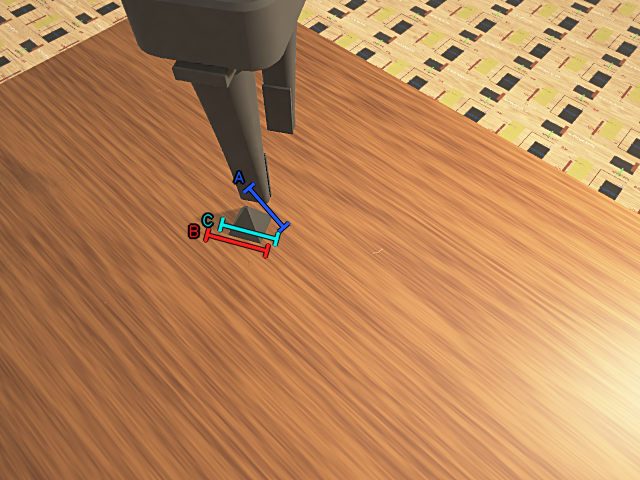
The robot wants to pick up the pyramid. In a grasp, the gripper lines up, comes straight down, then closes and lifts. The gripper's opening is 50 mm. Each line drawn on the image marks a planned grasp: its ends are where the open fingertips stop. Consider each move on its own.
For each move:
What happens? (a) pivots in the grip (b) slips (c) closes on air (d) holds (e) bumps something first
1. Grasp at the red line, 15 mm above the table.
c
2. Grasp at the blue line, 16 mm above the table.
b
